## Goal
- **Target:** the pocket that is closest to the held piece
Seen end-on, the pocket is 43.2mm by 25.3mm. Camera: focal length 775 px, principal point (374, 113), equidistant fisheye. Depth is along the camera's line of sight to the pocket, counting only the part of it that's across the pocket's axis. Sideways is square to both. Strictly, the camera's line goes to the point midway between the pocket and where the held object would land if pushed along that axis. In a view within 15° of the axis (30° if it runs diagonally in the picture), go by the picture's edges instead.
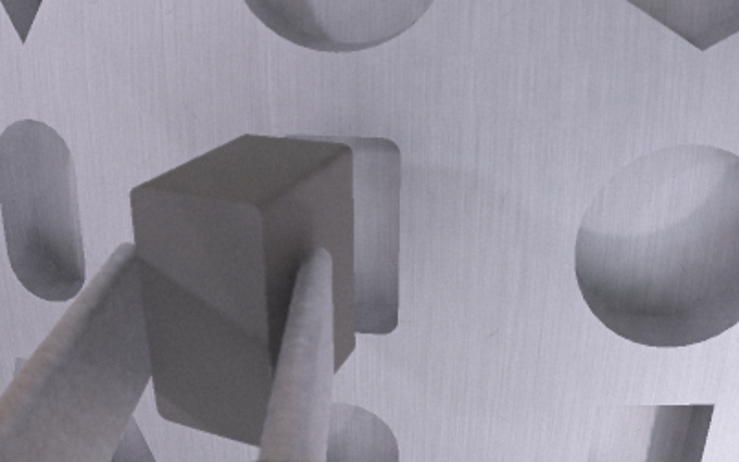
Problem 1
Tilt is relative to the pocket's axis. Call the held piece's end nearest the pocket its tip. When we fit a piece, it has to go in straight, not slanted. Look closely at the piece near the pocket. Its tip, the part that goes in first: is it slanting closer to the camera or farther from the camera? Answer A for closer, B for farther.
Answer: A

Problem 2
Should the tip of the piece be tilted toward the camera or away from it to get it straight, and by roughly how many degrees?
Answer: Away from the camera, 7°

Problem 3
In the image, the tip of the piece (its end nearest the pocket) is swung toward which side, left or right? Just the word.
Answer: right

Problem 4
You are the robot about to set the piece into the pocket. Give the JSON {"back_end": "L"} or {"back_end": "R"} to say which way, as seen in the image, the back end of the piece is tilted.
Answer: {"back_end": "L"}

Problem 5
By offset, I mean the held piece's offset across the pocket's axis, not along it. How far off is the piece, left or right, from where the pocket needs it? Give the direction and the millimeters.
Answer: 5.9 mm left

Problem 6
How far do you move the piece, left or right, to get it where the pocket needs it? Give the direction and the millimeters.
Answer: 5.9 mm right

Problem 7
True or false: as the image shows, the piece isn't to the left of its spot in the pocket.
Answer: False

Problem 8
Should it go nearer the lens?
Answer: No

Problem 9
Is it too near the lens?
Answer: Yes
